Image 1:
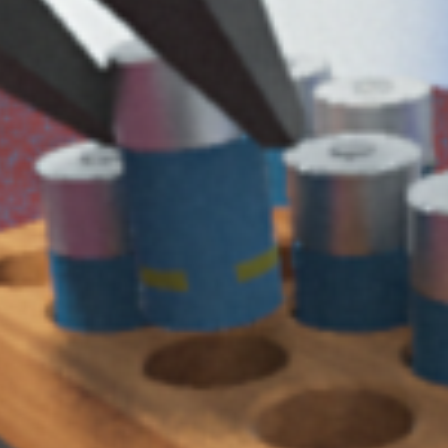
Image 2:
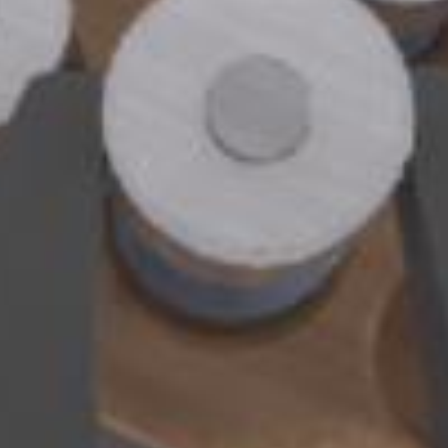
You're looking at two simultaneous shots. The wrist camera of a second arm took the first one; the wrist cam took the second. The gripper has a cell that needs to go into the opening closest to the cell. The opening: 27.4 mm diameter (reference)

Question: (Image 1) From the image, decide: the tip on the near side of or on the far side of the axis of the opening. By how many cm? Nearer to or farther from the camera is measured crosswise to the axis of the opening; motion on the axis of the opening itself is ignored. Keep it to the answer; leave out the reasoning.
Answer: 0.0 cm
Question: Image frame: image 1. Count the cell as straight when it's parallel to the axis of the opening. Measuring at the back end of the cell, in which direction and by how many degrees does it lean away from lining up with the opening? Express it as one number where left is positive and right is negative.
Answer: +3°
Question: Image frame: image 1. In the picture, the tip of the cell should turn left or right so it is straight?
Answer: left
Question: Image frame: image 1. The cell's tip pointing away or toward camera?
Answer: toward
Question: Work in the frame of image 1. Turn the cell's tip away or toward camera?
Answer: away
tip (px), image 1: [213, 307]
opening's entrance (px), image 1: [215, 353]
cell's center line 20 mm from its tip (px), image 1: [199, 203]
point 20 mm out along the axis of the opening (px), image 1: [207, 252]
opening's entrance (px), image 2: [222, 221]
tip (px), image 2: [232, 204]
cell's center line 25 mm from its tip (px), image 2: [243, 164]
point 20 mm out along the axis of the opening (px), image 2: [241, 193]
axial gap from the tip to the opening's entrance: 0.9 cm
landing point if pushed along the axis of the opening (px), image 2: [224, 217]
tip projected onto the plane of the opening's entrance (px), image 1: [217, 352]
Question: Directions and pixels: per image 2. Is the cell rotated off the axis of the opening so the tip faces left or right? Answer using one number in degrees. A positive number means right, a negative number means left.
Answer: +3
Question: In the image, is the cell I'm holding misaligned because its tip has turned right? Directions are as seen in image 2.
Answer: Yes
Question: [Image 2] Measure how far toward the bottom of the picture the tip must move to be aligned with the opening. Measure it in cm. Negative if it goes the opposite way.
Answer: +0.1
